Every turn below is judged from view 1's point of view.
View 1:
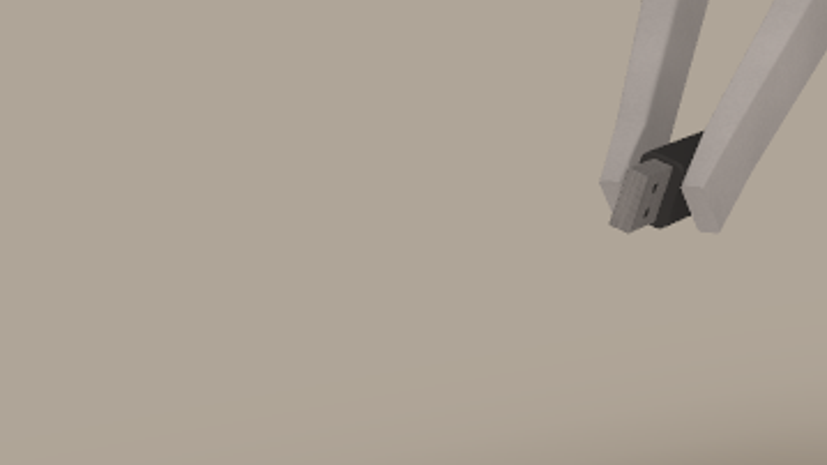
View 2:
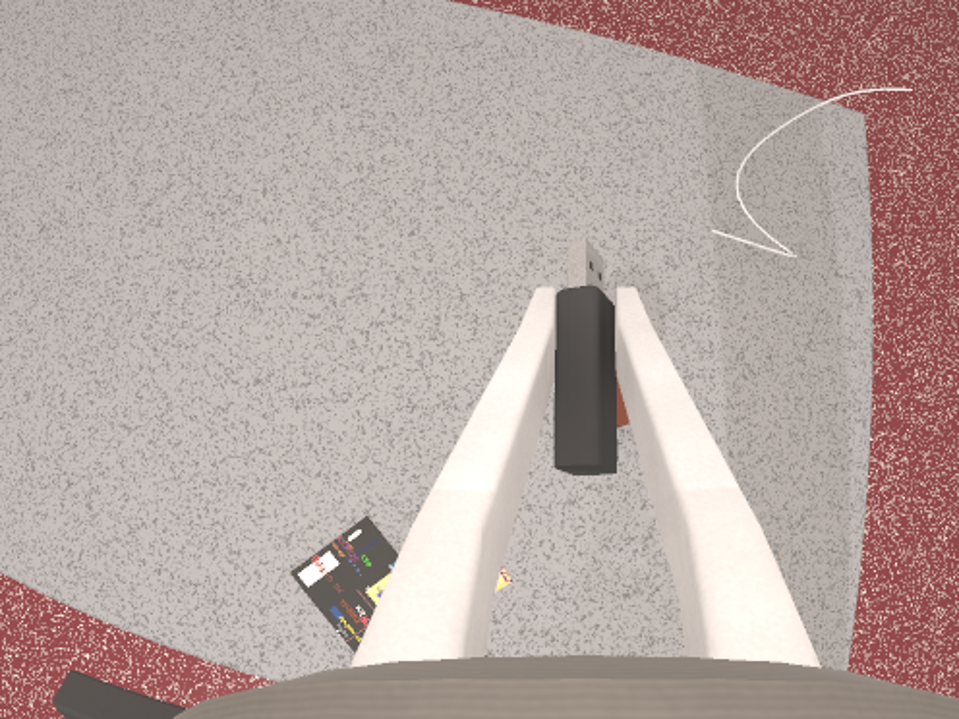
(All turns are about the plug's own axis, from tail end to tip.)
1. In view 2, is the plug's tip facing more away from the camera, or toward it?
away

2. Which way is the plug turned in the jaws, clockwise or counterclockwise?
clockwise

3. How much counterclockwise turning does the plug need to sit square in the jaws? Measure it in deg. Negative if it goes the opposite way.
21

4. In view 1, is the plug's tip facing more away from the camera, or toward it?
toward
